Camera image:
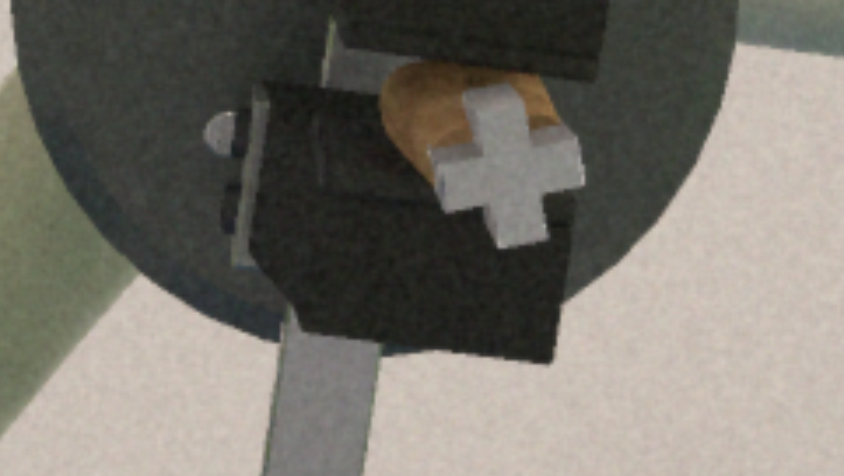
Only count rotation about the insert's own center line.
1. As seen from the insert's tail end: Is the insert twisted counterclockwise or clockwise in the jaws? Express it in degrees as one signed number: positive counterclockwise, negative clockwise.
-19
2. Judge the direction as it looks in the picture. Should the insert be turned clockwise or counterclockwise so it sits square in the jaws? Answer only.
clockwise
